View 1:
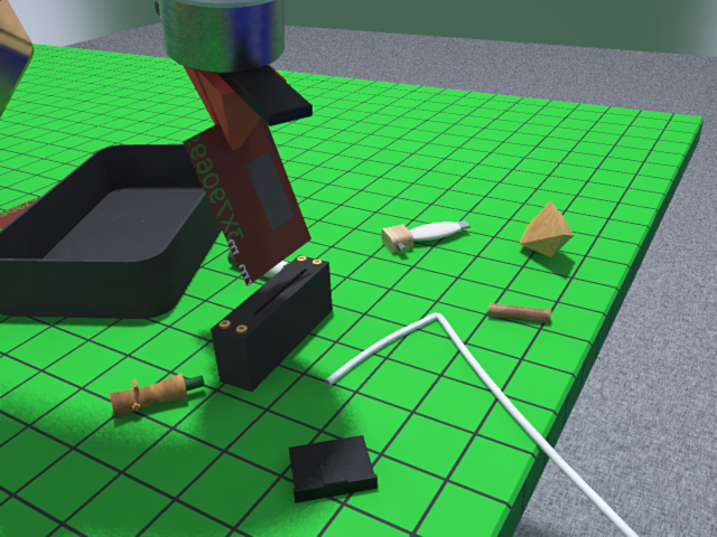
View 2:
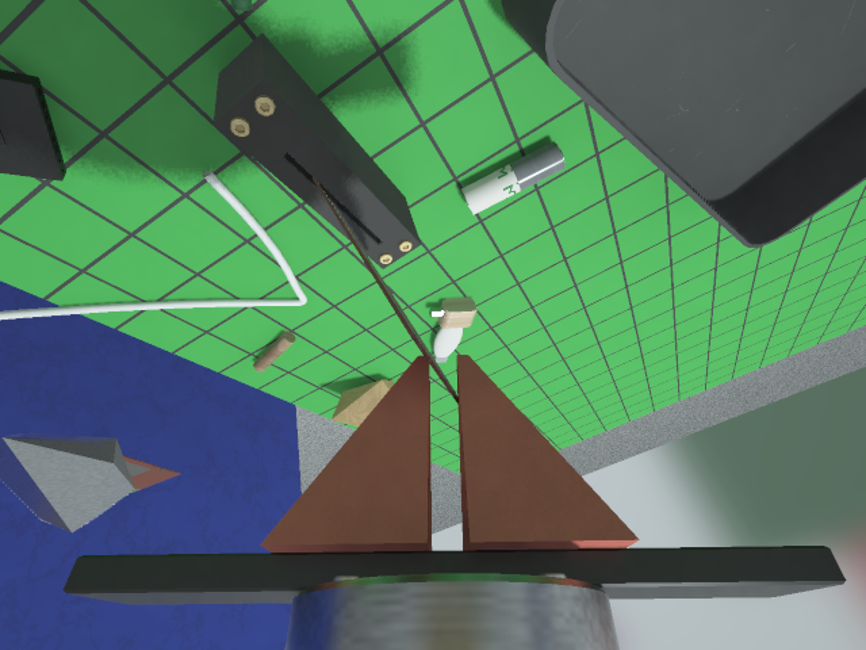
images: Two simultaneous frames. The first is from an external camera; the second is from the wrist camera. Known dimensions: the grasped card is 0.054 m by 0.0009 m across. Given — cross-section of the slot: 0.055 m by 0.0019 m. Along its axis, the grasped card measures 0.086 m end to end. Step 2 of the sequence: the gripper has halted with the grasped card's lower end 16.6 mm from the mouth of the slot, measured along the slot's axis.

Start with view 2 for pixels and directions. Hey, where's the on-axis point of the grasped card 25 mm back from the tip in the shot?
(374, 270)

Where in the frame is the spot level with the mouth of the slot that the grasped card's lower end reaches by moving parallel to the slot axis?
(347, 209)

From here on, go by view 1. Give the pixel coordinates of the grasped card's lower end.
(280, 262)

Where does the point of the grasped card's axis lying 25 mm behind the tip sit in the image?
(264, 223)

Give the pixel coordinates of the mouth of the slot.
(281, 290)

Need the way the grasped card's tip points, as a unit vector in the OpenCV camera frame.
[0.31, 0.86, 0.42]

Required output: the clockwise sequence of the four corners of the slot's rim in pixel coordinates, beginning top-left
(253, 313), (304, 269), (306, 269), (256, 314)

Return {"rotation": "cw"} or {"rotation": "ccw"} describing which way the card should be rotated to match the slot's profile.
{"rotation": "ccw"}

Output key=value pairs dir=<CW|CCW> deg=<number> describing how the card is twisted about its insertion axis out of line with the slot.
dir=CW deg=12

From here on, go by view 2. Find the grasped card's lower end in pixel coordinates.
(353, 236)

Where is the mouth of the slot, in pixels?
(338, 204)

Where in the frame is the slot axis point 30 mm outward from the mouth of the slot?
(348, 257)

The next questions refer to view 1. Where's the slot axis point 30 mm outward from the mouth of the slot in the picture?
(276, 244)

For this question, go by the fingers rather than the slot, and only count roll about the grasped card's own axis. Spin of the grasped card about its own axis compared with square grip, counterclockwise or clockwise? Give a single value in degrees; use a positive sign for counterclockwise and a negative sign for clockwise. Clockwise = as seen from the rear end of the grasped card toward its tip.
+22

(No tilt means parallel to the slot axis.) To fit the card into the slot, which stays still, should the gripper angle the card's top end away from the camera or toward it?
Angle the top end 6 degrees toward the camera.

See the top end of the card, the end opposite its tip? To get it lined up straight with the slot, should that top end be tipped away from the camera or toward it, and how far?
Toward the camera, 6 degrees.

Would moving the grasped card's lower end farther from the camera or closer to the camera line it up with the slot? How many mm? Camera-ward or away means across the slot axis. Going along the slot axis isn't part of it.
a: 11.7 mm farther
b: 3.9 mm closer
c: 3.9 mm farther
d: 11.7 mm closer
b

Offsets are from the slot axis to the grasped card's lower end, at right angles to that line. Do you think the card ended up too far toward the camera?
No

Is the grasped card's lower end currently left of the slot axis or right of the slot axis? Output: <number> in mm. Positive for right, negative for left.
+1.3

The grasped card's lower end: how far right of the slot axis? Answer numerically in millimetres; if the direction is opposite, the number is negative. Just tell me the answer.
+1.3

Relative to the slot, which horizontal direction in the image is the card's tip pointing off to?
Right

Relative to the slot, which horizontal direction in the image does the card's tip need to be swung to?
Left

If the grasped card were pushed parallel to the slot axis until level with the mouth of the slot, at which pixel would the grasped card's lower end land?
(283, 286)
